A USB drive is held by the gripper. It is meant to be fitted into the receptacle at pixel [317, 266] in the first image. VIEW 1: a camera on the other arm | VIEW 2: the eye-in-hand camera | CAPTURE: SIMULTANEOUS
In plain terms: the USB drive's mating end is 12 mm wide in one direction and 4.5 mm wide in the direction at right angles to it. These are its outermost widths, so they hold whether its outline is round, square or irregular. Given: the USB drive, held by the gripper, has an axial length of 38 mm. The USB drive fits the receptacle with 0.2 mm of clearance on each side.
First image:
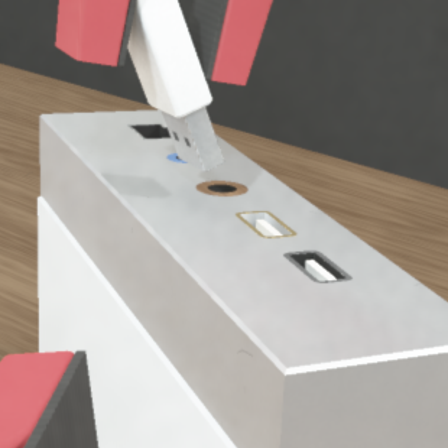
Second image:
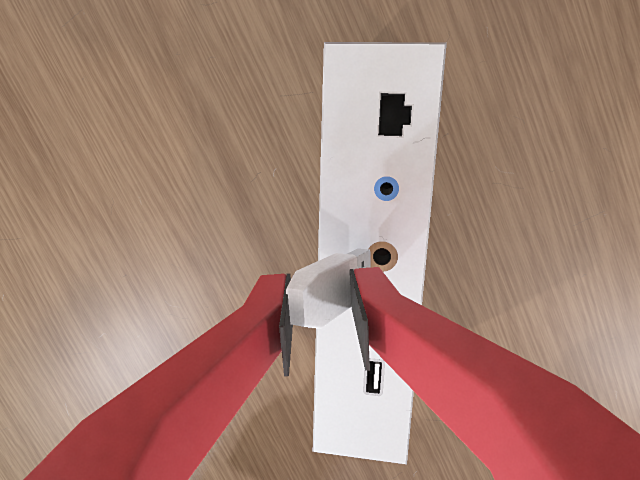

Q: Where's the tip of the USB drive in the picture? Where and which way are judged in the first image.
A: [201, 160]
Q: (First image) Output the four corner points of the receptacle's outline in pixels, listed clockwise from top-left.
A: [288, 255], [314, 252], [347, 278], [319, 281]
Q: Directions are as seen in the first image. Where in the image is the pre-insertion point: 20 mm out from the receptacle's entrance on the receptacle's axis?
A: [325, 149]
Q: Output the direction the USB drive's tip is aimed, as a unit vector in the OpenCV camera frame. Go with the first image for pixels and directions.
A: [0.27, 0.85, 0.46]
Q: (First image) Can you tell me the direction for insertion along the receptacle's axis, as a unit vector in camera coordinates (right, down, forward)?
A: [-0.08, 0.94, 0.34]
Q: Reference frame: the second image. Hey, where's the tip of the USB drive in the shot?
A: [364, 267]
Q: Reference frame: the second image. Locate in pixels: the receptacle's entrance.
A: [373, 377]
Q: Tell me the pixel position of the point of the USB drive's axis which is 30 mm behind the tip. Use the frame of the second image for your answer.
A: [313, 296]
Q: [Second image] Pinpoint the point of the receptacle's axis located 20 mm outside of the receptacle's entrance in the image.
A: [371, 413]
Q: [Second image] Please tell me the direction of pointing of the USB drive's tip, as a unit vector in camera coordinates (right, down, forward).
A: [0.51, -0.19, 0.84]
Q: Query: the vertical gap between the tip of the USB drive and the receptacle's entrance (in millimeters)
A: 6 mm
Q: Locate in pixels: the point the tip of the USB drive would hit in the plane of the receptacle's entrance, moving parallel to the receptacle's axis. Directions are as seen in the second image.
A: [365, 261]
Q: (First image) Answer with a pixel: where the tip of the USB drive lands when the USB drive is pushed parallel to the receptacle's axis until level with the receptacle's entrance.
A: [200, 193]
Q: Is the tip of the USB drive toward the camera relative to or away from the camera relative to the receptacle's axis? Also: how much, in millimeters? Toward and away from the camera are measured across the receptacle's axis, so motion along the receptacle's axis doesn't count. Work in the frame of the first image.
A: Away, 36 mm
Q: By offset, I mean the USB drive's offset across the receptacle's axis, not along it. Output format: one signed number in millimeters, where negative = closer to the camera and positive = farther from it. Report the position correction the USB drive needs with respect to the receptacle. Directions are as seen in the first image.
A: -36
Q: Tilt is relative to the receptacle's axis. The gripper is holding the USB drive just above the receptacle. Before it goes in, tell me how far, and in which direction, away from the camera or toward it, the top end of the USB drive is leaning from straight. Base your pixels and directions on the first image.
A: 8 degrees, toward the camera
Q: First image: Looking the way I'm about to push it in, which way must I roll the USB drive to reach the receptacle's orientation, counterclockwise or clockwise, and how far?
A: Clockwise, 5°.
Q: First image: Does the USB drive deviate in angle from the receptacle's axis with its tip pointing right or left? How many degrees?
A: Right, 20°
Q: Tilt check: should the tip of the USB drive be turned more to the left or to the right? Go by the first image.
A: left
